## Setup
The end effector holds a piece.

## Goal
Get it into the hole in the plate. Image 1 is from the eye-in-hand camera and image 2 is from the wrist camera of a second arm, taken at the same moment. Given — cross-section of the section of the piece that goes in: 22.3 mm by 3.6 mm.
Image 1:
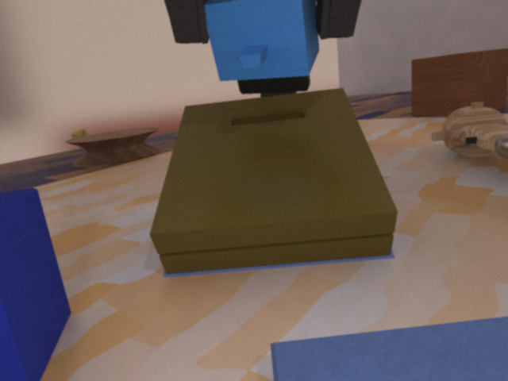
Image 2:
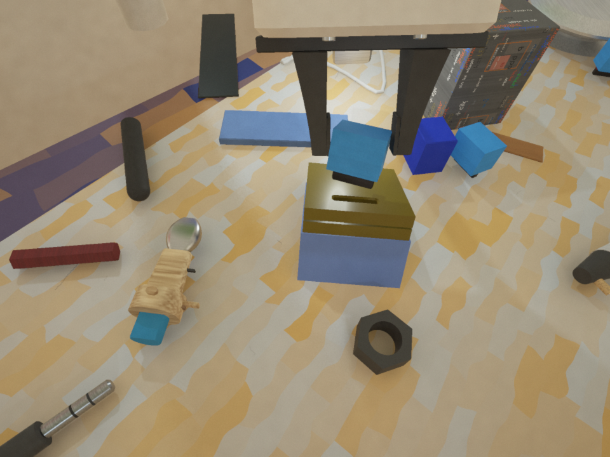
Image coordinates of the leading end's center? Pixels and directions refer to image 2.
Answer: (352, 182)
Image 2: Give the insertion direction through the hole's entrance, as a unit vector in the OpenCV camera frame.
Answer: [-0.07, 0.85, 0.53]
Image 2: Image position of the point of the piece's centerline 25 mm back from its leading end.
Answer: (362, 137)
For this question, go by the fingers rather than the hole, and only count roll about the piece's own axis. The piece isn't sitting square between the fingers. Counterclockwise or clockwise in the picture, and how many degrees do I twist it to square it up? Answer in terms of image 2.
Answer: Counterclockwise, 17°
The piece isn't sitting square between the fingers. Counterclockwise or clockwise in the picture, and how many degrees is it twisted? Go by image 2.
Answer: Clockwise, 17°
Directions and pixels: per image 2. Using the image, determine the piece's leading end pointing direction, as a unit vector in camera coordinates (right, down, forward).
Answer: [-0.13, 0.82, 0.55]
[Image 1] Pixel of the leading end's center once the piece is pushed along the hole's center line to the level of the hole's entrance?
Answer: (277, 116)
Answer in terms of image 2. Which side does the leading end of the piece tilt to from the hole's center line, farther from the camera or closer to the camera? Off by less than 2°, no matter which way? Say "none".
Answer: none
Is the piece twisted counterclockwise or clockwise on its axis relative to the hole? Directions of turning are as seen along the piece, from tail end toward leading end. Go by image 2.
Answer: Clockwise
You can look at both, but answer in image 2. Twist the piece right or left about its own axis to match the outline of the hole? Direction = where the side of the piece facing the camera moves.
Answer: Right
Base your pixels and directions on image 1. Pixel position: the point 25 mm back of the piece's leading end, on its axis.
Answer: (261, 4)
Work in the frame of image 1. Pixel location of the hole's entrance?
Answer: (267, 116)
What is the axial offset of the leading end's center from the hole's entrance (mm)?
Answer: 9.1 mm
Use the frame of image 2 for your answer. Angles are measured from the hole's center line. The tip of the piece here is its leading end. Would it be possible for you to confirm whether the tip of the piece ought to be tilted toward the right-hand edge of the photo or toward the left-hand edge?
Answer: It ought to be tilted toward the right-hand edge.
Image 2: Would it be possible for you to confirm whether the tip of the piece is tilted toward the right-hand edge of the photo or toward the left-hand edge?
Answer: It is tilted toward the left-hand edge.
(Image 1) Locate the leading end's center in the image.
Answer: (274, 90)
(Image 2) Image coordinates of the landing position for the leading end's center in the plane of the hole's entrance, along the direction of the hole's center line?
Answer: (349, 198)
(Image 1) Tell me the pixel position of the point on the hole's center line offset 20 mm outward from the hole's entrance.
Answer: (260, 56)
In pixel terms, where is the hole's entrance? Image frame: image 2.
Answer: (355, 199)
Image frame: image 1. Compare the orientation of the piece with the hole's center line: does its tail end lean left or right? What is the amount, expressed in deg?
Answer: Left, 3°
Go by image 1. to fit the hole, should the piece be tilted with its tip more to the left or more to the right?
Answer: left
